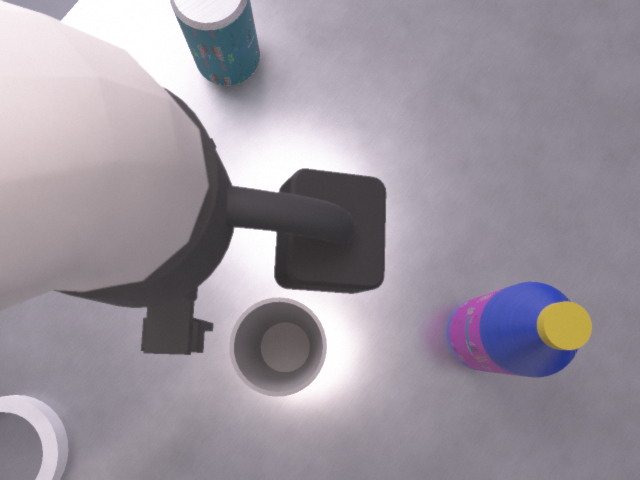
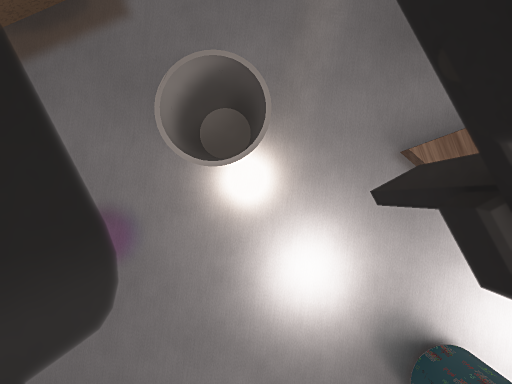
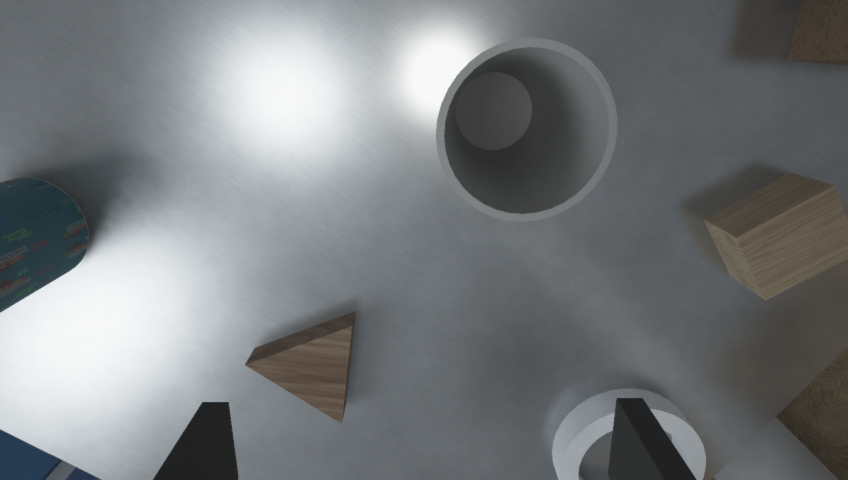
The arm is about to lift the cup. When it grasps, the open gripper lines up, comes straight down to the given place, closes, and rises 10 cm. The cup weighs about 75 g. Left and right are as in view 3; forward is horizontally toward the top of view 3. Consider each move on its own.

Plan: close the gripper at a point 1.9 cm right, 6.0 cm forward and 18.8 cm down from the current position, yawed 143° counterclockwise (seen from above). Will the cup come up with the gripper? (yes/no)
yes

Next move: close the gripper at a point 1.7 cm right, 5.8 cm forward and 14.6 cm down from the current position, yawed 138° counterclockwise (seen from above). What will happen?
The fingers miss it, and close on air.

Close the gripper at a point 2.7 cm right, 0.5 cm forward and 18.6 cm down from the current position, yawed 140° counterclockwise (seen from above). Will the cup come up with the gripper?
No.

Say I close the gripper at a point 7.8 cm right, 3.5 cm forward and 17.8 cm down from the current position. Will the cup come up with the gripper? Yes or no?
Yes

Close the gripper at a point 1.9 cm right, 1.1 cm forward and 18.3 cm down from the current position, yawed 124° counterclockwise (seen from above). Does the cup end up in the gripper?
No.

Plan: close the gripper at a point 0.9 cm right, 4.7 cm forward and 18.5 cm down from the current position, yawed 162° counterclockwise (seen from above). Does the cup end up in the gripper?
Yes

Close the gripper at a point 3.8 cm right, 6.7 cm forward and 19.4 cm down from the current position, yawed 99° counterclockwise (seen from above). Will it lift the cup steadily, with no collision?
Yes

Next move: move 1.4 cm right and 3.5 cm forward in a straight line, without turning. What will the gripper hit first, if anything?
Nothing

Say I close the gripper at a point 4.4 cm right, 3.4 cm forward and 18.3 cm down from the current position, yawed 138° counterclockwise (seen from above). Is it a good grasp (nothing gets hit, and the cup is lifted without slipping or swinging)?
No

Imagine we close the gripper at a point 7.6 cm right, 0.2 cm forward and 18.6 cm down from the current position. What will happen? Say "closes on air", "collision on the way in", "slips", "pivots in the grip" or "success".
collision on the way in

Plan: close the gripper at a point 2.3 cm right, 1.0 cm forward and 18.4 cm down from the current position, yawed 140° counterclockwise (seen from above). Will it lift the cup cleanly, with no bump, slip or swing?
No

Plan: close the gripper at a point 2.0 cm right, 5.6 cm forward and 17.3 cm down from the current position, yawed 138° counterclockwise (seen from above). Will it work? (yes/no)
yes

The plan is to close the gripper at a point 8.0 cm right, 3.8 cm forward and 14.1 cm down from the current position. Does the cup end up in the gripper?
No.

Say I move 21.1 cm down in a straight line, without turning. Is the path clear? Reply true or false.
false
